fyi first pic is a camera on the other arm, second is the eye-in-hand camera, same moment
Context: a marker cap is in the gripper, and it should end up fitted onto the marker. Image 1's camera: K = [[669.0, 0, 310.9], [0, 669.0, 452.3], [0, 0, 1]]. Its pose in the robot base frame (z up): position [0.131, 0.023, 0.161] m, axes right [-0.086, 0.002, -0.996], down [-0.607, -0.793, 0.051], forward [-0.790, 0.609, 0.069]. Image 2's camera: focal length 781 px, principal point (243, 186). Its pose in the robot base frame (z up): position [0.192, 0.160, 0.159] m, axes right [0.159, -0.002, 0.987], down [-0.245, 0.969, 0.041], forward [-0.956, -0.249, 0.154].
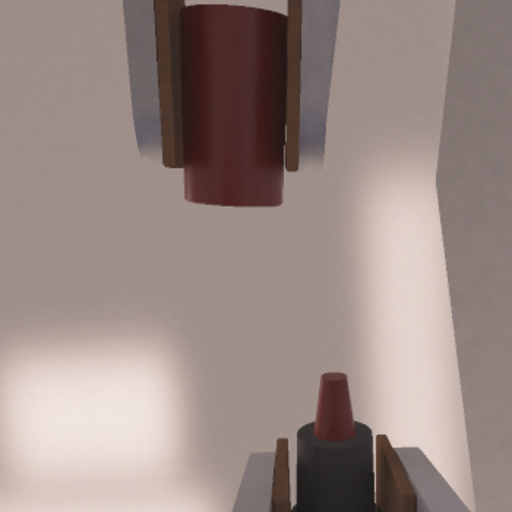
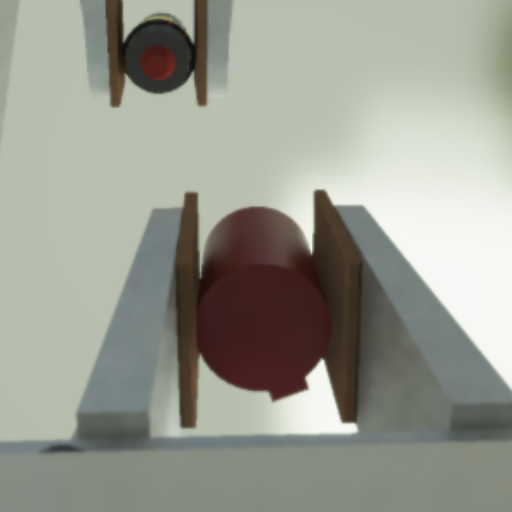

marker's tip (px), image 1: (333, 376)
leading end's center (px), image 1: (233, 202)
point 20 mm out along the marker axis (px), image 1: (332, 250)
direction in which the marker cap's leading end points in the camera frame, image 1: [-0.06, 0.91, 0.42]
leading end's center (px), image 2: (256, 257)
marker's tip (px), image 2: (157, 66)
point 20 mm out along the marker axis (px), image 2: (155, 76)
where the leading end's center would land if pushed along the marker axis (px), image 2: (243, 218)
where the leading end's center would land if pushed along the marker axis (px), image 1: (243, 332)

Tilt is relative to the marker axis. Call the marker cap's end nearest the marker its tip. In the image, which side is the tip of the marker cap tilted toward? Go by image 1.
Left

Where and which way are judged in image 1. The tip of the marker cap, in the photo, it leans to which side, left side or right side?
left

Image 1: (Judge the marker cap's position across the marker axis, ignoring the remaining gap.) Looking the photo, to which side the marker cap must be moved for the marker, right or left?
Right

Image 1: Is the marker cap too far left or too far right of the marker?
left

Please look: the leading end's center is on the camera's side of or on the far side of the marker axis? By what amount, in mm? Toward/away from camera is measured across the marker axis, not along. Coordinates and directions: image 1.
31 mm to the far side

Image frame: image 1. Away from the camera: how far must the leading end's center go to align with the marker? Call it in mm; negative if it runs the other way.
-31

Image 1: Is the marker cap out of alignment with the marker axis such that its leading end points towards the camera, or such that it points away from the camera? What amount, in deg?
0.3 degrees away
